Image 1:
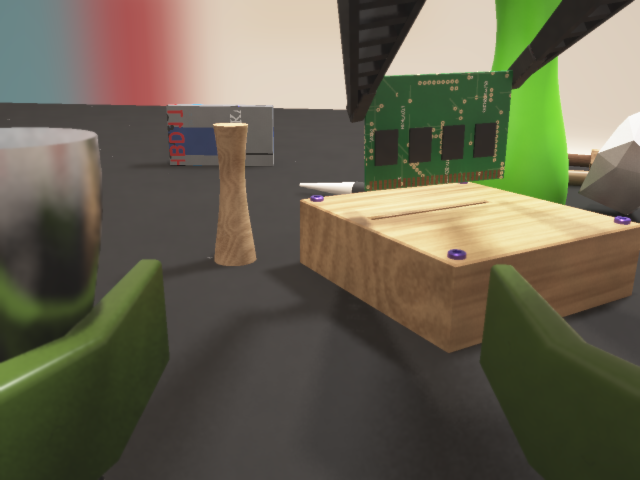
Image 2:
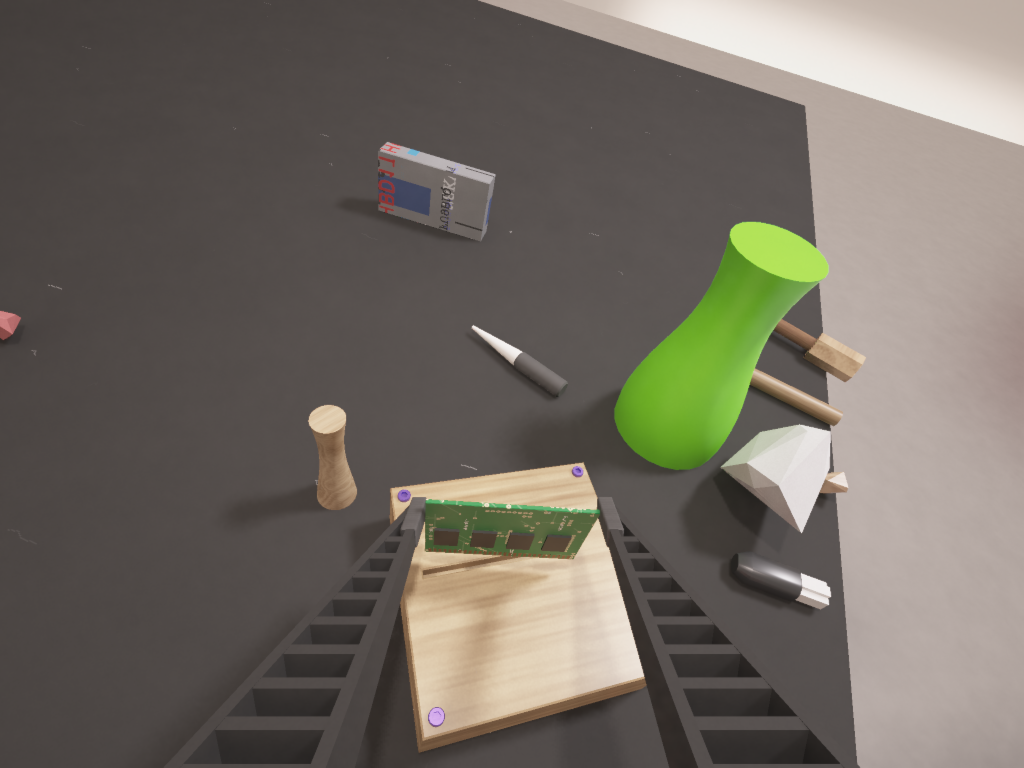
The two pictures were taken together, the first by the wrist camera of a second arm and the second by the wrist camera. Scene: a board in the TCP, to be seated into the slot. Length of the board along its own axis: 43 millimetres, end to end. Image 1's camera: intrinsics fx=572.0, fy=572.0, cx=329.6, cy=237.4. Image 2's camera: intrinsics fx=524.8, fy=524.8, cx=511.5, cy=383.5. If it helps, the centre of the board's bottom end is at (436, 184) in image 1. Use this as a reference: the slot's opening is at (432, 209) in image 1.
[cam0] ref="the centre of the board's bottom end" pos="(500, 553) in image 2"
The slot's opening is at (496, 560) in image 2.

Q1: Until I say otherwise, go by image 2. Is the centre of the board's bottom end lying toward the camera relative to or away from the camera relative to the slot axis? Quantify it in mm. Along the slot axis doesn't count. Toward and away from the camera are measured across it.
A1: Toward, 2.0 mm
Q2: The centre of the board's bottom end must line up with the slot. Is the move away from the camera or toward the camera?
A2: Away
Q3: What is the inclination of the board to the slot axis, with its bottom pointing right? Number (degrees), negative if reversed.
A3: 2
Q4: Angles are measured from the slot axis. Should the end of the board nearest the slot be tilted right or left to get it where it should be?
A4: left
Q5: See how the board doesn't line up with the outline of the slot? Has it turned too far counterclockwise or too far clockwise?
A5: clockwise
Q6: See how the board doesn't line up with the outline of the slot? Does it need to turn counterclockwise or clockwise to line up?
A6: counterclockwise
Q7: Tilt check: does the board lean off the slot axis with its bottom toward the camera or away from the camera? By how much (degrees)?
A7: Away, 3°
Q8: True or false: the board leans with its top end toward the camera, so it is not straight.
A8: True
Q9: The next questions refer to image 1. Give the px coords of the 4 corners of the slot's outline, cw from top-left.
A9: (368, 217), (484, 200), (490, 202), (373, 219)
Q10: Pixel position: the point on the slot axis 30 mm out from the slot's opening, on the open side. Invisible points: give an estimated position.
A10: (437, 135)
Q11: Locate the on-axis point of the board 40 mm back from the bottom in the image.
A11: (441, 81)
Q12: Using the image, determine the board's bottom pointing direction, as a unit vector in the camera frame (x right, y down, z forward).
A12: [0.02, 0.94, 0.34]
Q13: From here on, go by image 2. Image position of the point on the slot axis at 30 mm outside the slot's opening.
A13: (508, 527)
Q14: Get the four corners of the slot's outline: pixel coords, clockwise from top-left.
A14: (422, 569), (563, 544), (565, 551), (423, 577)
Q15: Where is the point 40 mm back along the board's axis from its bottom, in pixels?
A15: (513, 510)
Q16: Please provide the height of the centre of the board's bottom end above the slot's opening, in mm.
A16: 10.8 mm
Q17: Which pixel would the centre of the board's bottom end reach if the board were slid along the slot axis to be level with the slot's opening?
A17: (495, 564)
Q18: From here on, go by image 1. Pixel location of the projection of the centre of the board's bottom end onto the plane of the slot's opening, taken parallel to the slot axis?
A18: (434, 210)
